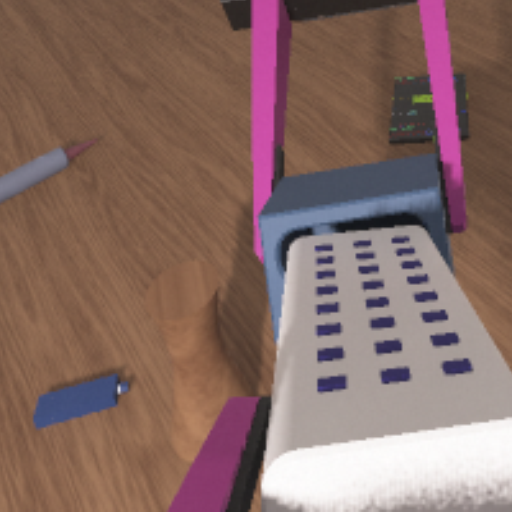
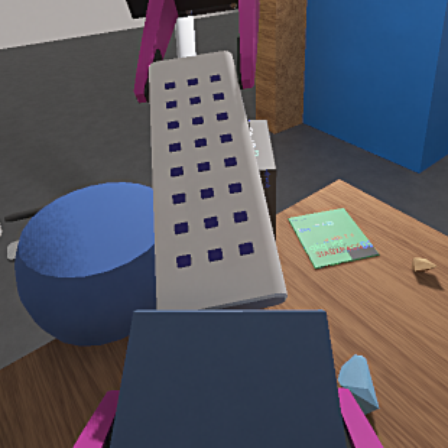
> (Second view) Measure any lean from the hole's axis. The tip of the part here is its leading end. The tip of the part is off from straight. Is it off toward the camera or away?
away
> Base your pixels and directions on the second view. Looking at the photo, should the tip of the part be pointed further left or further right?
It should be pointed further left.
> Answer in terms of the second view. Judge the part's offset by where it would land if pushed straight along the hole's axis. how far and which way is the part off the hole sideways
2.5 mm left
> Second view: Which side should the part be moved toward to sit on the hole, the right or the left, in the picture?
right
